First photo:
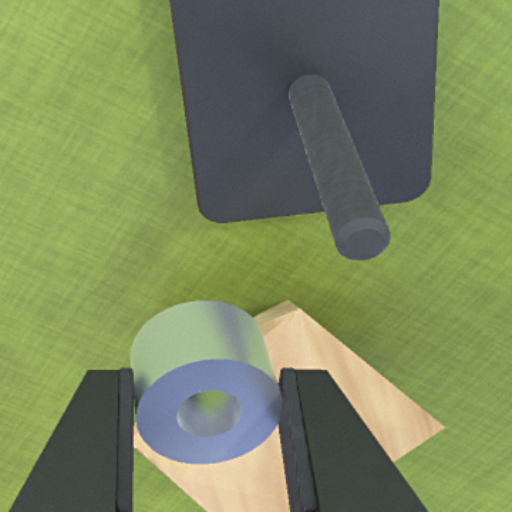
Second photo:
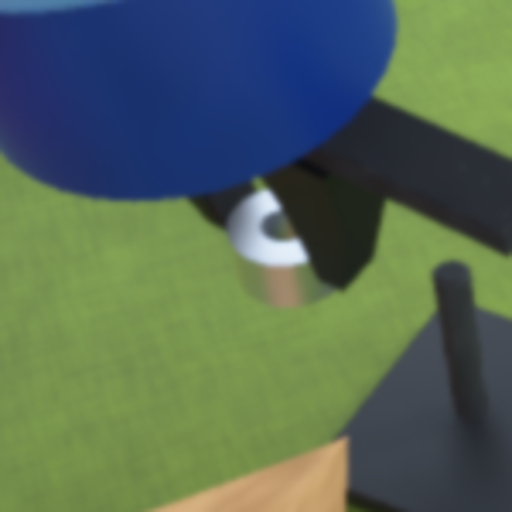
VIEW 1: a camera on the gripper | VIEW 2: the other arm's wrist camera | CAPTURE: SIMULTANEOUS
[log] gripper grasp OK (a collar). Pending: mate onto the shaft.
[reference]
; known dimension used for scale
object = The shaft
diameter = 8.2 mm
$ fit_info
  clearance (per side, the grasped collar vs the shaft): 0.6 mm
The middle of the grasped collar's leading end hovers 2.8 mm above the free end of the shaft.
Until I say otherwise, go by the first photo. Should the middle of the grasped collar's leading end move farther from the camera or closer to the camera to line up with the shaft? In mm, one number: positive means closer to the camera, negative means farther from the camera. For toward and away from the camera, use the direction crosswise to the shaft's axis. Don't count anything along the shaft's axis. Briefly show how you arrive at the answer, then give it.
The first photo: leading end at x=197, y=351, shaft at x=364, y=244
The second photo: leading end at x=293, y=269, shaft at x=450, y=270
Let g be the gap along the axis, d the offset away from the first photo's camera, and s the offset to the right in the first photo
s ≈ -27.9 mm
In the first photo it looks 8.1 mm out along the axis: 0.66 g + 0.74 d + 0.12 s = 8.1
In the second photo it looks 4.3 mm out along the axis: 0.71 g - 0.61 d - 0.37 s = 4.3
Solving: g = 2.7 mm, d = 13.0 mm
=> 13.0
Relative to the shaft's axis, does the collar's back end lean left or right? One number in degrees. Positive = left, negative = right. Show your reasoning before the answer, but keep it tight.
Leading end at x=197, y=351
10 mm back along its center line: x=207, y=401
If it were straight, that would be at x=201, y=403
The difference has a component of 5.9 px right
At about 6.81 px/mm, that's 5.9 / 6.81 = 0.9 mm
Its back end leans asin(0.9 / 10) = 5° that way, so its leading end points left
=> -5
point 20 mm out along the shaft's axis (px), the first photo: x=401, y=345
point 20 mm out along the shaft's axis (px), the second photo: x=440, y=198
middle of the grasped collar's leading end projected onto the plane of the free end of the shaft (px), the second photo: x=296, y=279
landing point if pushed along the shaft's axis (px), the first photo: x=196, y=338
